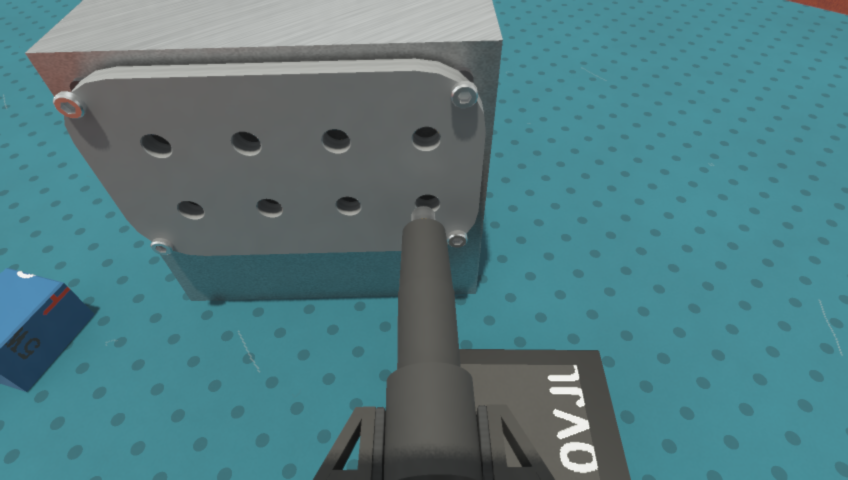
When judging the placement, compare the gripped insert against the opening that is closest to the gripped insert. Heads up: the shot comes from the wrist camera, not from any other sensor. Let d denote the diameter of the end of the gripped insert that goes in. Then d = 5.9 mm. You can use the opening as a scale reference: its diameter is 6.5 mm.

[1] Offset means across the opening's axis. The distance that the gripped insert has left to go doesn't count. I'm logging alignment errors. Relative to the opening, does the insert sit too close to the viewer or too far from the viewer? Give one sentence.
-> It sits too close to the viewer.

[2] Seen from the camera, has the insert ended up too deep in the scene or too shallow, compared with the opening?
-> Too shallow

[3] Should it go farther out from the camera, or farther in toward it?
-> Farther out from the camera, 3.7 mm.

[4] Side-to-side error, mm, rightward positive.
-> -1.2 mm
